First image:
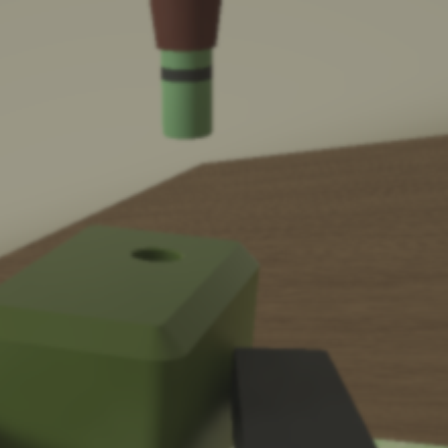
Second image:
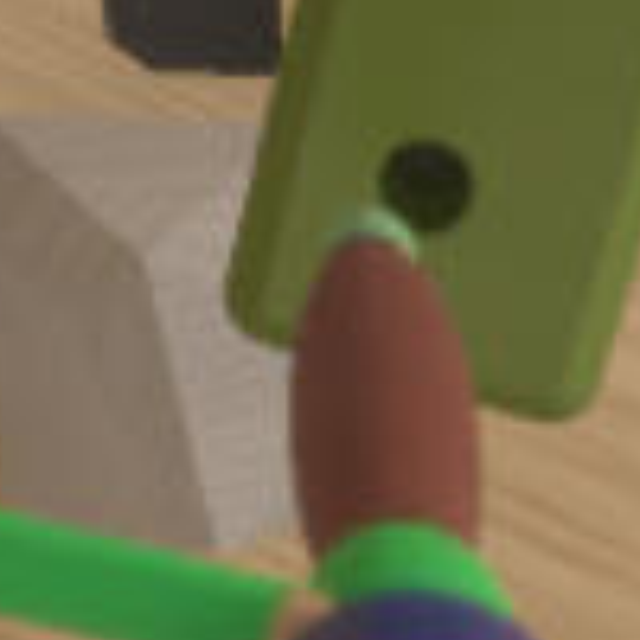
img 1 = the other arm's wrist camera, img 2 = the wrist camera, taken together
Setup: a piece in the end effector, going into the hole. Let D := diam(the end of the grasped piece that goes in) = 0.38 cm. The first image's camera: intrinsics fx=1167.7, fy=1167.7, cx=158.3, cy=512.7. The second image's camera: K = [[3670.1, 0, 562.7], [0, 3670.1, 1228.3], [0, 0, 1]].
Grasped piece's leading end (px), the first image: [187, 133]
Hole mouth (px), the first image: [156, 254]
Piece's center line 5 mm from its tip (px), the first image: [186, 63]
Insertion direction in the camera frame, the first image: [-0.05, 0.89, 0.45]
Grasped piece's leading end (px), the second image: [366, 255]
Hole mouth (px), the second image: [424, 188]
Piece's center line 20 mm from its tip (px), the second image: [380, 403]
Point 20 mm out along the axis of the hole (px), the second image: [404, 352]
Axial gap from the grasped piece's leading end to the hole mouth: 9.3 mm
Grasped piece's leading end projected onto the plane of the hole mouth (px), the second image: [377, 184]
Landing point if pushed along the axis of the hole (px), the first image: [181, 256]
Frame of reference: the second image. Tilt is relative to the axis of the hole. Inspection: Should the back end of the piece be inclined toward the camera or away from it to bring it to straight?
The back end should be inclined 4° away from the camera.
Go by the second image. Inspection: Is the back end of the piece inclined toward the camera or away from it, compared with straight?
The back end is inclined 4° toward the camera.
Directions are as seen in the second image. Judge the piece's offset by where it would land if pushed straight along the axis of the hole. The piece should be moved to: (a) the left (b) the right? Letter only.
b
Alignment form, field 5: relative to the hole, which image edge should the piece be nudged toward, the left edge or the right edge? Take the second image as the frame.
Right edge
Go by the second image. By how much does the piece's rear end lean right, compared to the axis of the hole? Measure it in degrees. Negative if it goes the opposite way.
4
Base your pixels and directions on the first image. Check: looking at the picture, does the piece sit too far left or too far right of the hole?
Too far right
